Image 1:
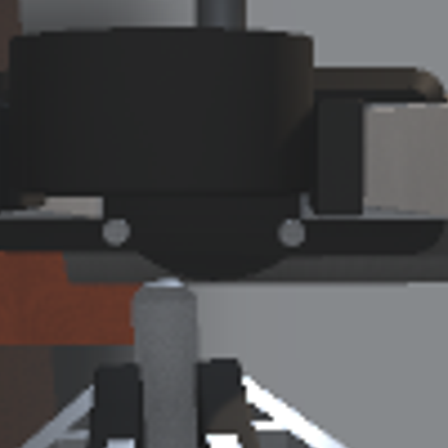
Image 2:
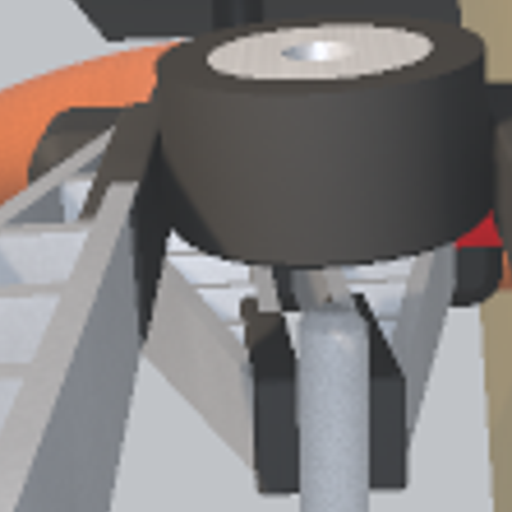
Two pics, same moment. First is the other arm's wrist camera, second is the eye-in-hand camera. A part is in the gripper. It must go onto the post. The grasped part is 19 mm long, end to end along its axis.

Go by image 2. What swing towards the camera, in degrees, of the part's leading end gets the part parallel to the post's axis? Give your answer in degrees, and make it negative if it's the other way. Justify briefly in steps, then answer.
If it were straight, the part would be seen about 77° from end-on
It's seen about 71° from end-on
Its rear end leans 77 - 71 = 6° closer to the camera, so its leading end points farther from the camera
So: 6
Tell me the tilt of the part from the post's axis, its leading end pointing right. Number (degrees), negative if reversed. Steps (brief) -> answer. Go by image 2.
Leading end at [329, 212]
10 mm back along its center line: [324, 126]
If it were straight, that would be at [328, 124]
The difference has a component of 4.1 px left
At about 8.85 px/mm, that's 4.1 / 8.85 = 0.5 mm
Its rear end leans asin(0.5 / 10) = 3° that way, so its leading end points right
So: 3
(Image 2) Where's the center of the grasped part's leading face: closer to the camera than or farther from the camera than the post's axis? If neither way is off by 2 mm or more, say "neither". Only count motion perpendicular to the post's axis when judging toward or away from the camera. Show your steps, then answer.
Image 2: leading end at [329, 212], post at [332, 309]
Image 1: leading end at [160, 194], post at [163, 283]
Let g be the gap along the axis, d the offset away from image 2's camera, and s the offset to the right in image 2
s ≈ -0.2 mm
In image 2 it looks 10.7 mm out along the axis: 0.96 g + 0.28 d = 10.7
In image 1 it looks 11.0 mm out along the axis: 0.99 g - 0.17 d + 0.02 s = 11.0
Solving: g = 11.1 mm, d = 0.1 mm
So: neither
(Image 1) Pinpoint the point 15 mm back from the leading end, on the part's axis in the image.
[160, 71]
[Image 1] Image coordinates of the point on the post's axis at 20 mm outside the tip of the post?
[155, 122]
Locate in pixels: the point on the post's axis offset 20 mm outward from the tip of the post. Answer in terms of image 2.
[329, 134]
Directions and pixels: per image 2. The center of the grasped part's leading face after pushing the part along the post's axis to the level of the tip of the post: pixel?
[330, 308]
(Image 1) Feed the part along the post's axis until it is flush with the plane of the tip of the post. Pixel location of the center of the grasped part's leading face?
[164, 284]
